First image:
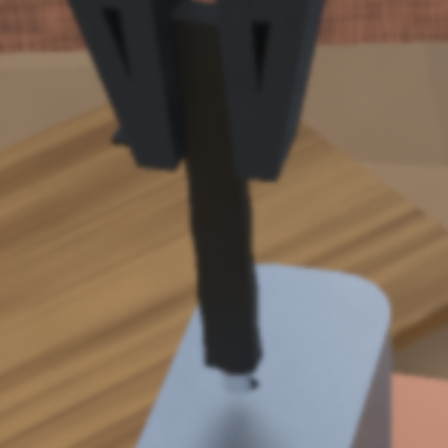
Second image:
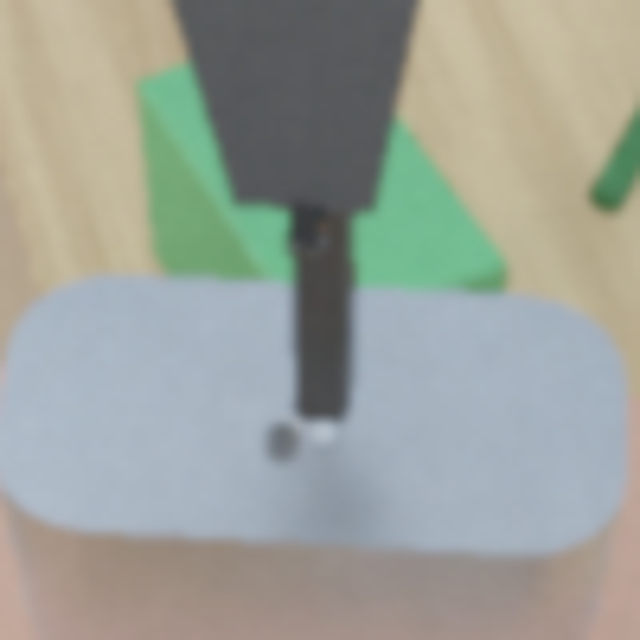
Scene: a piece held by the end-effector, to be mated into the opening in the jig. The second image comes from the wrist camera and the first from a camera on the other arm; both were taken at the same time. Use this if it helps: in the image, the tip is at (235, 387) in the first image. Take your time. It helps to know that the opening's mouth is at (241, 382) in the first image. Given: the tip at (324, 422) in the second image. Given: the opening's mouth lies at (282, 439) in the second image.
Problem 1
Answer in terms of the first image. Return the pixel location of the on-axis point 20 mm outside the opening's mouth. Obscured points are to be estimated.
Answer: (230, 257)
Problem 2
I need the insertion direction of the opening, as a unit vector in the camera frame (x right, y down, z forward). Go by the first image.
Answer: [0.06, 0.71, 0.70]
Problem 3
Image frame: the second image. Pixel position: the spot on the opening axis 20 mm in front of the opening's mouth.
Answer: (279, 283)
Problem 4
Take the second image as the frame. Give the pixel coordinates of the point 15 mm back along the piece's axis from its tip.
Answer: (324, 305)
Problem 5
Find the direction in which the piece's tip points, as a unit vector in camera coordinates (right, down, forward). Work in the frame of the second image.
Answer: [0.01, 0.51, 0.86]
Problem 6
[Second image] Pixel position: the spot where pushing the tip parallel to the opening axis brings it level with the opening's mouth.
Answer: (324, 438)
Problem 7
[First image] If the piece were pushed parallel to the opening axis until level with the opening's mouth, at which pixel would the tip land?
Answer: (237, 400)
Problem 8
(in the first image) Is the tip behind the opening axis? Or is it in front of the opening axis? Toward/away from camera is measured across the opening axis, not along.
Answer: In front
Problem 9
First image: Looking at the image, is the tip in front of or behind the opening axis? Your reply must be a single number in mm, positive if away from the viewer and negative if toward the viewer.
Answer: -3
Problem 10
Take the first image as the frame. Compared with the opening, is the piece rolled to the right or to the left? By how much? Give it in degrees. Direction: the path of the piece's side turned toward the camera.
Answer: Unclear from this view: probably between 8 degrees left and 24 degrees right. A closer look or another angle would help.
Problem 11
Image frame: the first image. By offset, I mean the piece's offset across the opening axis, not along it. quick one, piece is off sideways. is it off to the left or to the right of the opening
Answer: to the left
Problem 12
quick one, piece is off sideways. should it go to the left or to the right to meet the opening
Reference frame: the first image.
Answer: to the right
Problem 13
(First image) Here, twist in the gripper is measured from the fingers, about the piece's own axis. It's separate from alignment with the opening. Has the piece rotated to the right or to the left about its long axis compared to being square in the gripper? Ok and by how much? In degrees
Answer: Unclear from this view: probably between 21 degrees left and 11 degrees right. I'd look again from closer, or from another side.
